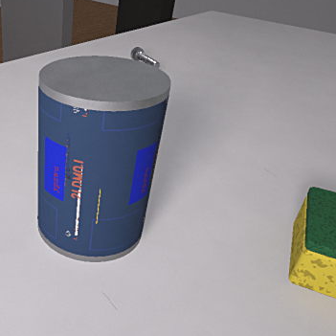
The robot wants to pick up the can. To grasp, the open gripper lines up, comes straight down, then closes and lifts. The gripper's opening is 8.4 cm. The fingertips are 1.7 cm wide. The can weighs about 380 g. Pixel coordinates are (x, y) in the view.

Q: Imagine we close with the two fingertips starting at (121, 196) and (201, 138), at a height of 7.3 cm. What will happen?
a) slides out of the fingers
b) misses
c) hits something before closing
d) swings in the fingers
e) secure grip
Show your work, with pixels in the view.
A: Way in: clear.
Between the pads: nothing. They close 0.3 cm to the side of it.
Answer: b
